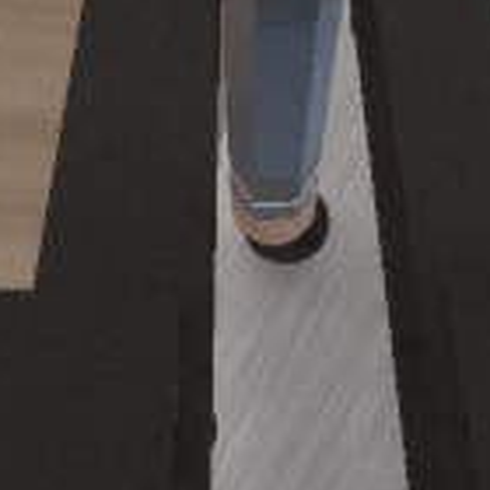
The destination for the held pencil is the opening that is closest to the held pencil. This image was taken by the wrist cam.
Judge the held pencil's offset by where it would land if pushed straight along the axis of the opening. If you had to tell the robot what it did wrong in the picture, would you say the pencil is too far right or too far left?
I'd say it's too far left.
